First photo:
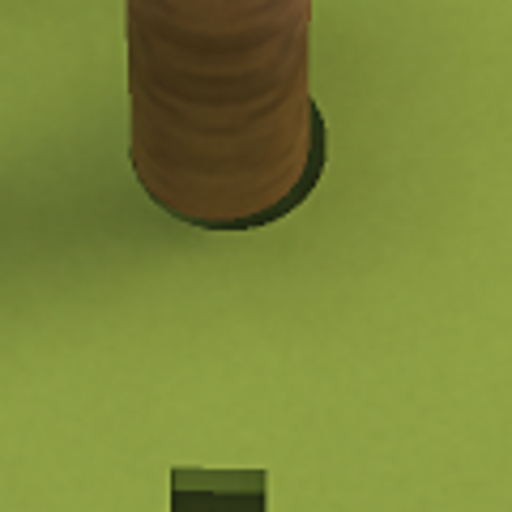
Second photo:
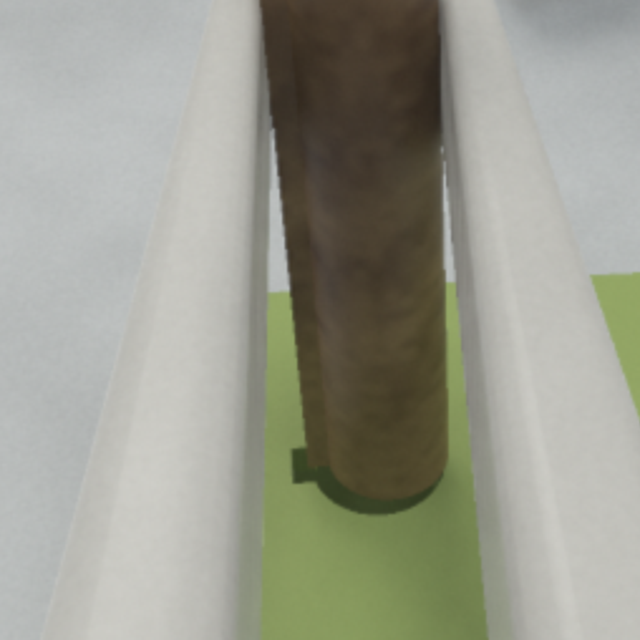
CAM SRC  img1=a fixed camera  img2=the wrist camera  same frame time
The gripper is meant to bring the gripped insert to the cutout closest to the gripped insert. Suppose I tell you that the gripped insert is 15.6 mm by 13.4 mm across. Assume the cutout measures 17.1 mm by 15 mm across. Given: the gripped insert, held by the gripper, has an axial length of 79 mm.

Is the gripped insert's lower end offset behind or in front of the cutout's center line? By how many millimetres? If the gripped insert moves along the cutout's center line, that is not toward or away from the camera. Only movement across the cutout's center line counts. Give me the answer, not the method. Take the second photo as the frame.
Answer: In front, 0.6 mm
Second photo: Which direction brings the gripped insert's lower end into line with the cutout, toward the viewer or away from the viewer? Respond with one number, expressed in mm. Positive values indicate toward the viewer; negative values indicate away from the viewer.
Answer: -0.6
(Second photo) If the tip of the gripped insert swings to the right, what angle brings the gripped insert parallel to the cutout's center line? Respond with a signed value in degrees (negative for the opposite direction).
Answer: -1
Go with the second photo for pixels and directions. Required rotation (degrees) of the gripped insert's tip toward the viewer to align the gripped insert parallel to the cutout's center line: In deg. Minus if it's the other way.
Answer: 1
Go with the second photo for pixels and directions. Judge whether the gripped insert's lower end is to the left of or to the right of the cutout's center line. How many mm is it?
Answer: Right, 1.2 mm
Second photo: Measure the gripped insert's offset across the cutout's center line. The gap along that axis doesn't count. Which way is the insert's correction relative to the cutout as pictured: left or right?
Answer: Left
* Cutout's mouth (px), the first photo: (228, 143)
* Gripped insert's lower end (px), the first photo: (220, 142)
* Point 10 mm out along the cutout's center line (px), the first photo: (228, 78)
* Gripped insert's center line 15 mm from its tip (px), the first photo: (218, 39)
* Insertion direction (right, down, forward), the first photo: [-0.01, 0.44, 0.90]
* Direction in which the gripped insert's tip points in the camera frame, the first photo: [0.00, 0.46, 0.89]
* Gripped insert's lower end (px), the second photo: (388, 450)
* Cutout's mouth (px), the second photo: (377, 461)
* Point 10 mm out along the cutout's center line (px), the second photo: (375, 399)
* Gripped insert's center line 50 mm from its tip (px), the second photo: (368, 92)
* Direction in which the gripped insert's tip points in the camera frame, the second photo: [0.05, 0.79, 0.62]
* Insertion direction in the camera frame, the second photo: [0.03, 0.79, 0.61]
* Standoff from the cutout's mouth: 2.4 mm
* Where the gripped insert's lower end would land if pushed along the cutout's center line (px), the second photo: (388, 464)
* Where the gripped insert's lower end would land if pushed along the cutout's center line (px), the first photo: (220, 157)
